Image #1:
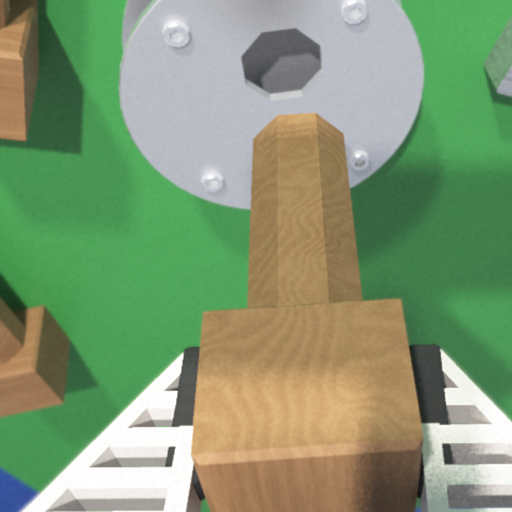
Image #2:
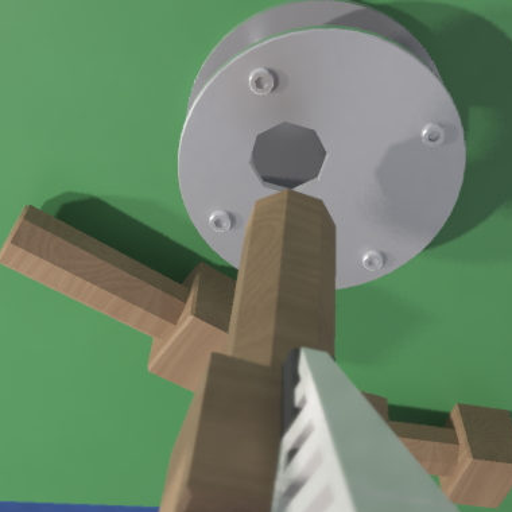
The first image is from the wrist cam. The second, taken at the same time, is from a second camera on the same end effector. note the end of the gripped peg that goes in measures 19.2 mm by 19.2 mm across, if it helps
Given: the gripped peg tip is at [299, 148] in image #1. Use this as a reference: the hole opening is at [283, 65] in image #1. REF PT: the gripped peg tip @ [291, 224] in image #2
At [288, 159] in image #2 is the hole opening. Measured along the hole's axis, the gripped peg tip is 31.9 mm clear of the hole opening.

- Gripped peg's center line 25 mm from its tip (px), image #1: [302, 227]
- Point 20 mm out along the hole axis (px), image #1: [292, 115]
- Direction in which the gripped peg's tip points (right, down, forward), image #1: [-0.07, -0.72, 0.69]
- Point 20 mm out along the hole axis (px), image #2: [290, 197]
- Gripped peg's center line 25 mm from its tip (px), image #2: [284, 298]
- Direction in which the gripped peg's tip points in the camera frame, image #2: [0.04, -0.71, 0.70]
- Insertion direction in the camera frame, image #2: [-0.03, -0.65, 0.76]
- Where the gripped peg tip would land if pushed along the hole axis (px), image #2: [288, 159]
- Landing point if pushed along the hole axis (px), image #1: [282, 65]
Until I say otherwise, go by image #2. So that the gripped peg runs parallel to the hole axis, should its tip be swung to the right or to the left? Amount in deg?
5° left
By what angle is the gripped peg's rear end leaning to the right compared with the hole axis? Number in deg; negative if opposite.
-5
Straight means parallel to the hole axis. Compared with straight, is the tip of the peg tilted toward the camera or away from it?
The tip is tilted 4° toward the camera.
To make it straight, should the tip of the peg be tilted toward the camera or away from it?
The tip should be tilted 4° away from the camera.
